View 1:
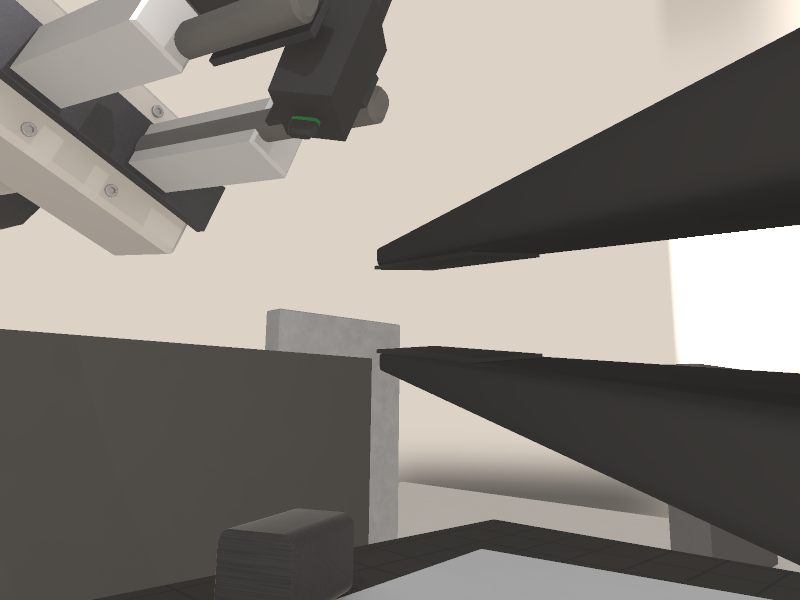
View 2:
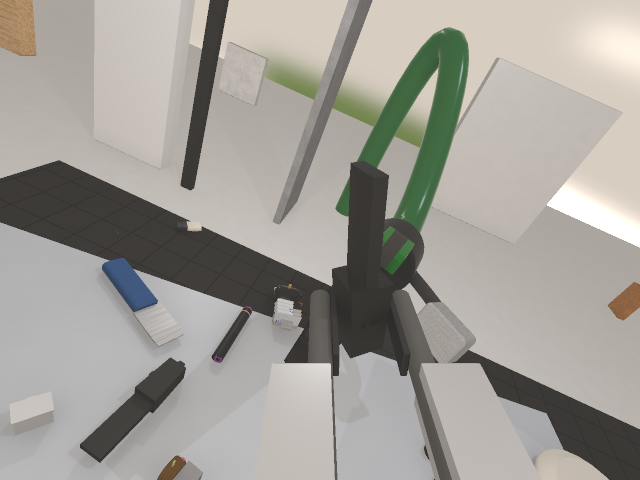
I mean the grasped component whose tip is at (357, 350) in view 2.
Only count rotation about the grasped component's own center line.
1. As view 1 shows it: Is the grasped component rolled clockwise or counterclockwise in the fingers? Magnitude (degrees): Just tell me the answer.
21.5° clockwise
